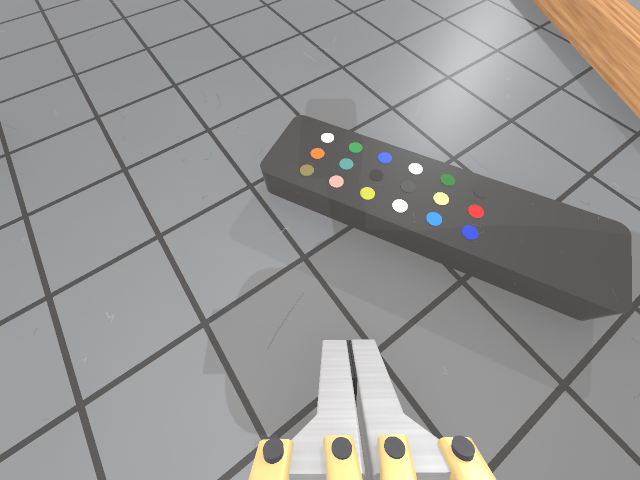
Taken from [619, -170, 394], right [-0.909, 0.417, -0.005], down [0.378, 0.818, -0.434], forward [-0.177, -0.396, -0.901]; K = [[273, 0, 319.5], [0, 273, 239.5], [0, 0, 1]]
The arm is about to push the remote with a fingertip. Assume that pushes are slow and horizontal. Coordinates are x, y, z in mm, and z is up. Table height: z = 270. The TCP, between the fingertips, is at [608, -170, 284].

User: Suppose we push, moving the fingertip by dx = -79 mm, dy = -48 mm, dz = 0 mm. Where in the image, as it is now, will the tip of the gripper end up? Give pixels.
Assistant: [447, 189]

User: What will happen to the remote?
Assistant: It slides, and turns counterclockwise by about 25° (seen from above).
